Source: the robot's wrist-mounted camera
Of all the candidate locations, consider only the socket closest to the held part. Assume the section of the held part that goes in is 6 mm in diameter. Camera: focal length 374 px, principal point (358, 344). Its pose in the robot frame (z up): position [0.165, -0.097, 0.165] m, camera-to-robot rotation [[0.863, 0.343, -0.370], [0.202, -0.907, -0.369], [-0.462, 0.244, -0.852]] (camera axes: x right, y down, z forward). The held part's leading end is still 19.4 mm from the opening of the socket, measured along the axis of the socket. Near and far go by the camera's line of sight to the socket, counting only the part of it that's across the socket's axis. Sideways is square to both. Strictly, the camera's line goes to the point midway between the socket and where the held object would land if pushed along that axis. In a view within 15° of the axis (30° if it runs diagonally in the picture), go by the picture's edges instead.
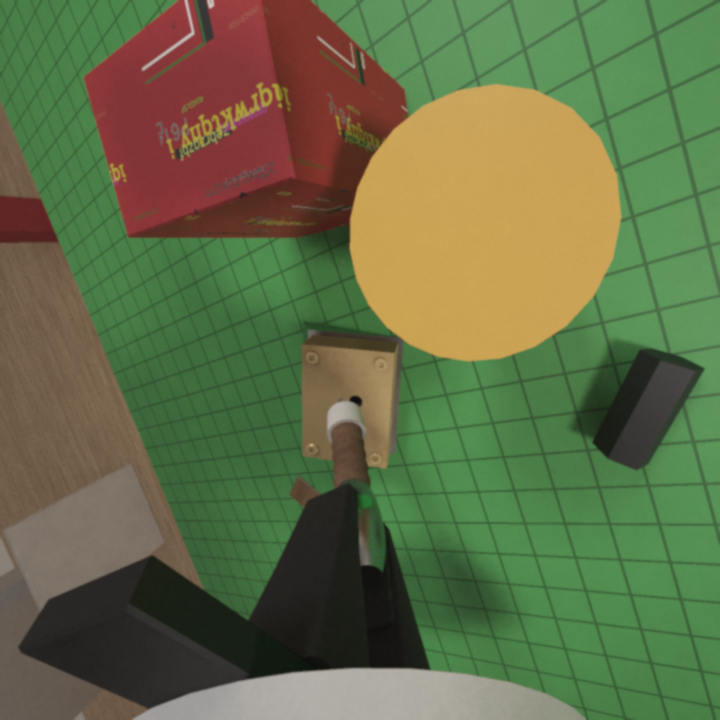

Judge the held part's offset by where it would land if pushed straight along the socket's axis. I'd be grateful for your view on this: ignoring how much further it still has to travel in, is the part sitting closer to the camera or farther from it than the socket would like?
closer

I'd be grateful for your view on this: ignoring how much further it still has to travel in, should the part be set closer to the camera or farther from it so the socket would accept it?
farther

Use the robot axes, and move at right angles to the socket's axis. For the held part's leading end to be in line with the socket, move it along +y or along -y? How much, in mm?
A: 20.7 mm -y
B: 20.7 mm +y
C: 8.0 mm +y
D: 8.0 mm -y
D

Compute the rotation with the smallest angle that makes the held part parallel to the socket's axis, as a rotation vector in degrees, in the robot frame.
[-9, -19, 4]

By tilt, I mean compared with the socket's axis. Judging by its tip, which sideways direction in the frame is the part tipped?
Left

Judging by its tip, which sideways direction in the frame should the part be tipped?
Right

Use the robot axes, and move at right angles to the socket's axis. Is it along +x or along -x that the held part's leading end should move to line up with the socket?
+x

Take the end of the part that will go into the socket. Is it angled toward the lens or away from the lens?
Toward the lens

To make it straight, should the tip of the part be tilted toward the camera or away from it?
The tip should be tilted 6° away from the camera.

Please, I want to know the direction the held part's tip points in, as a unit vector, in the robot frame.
[-0.58, 0.11, -0.81]

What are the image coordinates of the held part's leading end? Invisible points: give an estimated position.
(343, 402)

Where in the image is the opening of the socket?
(355, 401)

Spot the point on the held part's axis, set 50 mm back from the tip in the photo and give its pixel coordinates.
(355, 508)

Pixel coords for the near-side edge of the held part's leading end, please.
(346, 397)

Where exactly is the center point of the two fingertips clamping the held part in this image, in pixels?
(350, 513)

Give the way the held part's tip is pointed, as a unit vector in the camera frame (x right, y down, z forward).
[-0.11, -0.50, 0.86]

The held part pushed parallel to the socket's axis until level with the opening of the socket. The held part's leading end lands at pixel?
(352, 384)
